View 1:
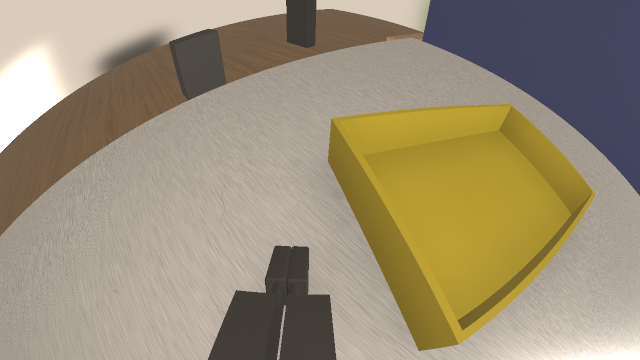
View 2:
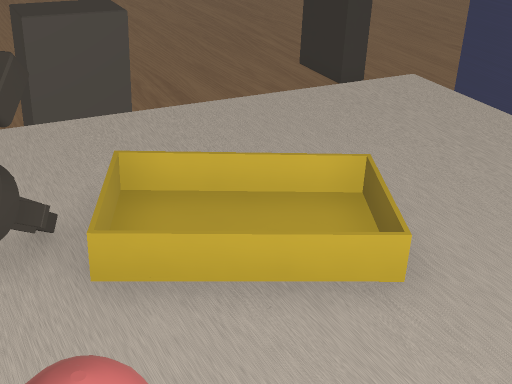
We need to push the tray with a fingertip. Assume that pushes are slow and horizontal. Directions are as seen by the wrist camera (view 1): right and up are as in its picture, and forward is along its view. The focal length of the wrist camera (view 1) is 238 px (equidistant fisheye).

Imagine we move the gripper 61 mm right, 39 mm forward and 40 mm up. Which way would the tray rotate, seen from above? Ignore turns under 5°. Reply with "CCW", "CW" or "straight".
CW

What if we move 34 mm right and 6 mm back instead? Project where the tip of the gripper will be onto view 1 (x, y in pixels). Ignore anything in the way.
[360, 261]

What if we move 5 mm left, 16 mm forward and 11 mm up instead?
[285, 230]
